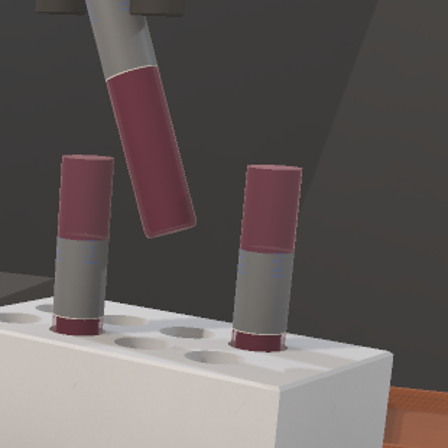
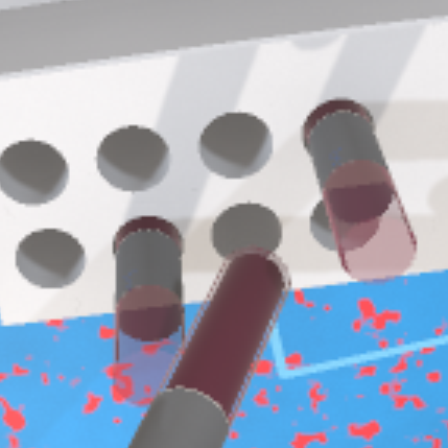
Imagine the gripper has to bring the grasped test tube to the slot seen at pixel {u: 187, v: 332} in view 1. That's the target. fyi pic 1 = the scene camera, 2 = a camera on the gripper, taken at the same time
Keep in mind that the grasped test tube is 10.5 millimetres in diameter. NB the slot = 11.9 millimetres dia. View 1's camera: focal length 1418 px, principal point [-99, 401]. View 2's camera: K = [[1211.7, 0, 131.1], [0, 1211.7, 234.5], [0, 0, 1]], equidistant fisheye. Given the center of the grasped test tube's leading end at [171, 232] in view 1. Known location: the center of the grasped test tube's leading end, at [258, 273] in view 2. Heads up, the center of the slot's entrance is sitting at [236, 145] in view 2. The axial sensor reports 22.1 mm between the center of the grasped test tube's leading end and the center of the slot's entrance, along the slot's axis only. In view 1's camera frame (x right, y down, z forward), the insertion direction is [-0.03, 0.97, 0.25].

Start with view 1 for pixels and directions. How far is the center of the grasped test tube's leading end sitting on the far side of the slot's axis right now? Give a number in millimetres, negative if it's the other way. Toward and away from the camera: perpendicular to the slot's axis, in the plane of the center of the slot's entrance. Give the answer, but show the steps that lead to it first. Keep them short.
View 1: tip at [171, 232], slot at [187, 332]
View 2: tip at [258, 273], slot at [236, 145]
Let g be the gap along the axis, d the offset away from view 1's camera, and s the offset to the right in view 1
s ≈ -4.8 mm
In view 1 it looks 19.9 mm out along the axis: 0.98 g + 0.2 d = 19.9
In view 2 it looks 19.0 mm out along the axis: 0.45 g - 0.78 d - 0.43 s = 19.0
Solving: g = 22.1 mm, d = -8.9 mm
Answer: -8.9
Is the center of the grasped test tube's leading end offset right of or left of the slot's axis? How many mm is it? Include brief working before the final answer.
Tip at [171, 232], slot at [187, 332]
Gap along the axis ≈ 22.1 mm
Pushed straight in, it lands at [163, 339]
Its miss has a component of 23.5 px left
Scale that way ≈ 4.89 px/mm
Offset = 23.5 / 4.89 = 4.8 mm
Answer: 4.8 mm left
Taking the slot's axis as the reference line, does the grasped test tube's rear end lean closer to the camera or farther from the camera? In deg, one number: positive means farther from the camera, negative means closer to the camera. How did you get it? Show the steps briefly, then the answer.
If it were straight, the grasped test tube would be seen about 83° from end-on
It's seen about 92° from end-on
Its rear end leans 92 - 83 = 9° farther from the camera, so its tip points closer to the camera
Answer: 9
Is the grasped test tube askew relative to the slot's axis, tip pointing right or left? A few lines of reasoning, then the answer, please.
Tip at [171, 232]
30 mm back along its center line: [135, 87]
If it were straight, that would be at [183, 79]
The difference has a component of 48.5 px left
At about 5.1 px/mm, that's 48.5 / 5.1 = 9.5 mm
Its rear end leans asin(9.5 / 30) = 18° that way, so its tip points right
Answer: Right
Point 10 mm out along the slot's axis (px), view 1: [191, 285]
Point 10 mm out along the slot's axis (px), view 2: [241, 175]
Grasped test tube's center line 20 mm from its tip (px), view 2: [218, 357]
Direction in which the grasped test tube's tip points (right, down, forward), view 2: [0.35, -0.55, 0.76]
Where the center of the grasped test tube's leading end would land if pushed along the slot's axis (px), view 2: [246, 200]
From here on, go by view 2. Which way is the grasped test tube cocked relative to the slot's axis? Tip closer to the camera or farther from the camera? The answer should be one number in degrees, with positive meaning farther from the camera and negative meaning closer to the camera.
-1
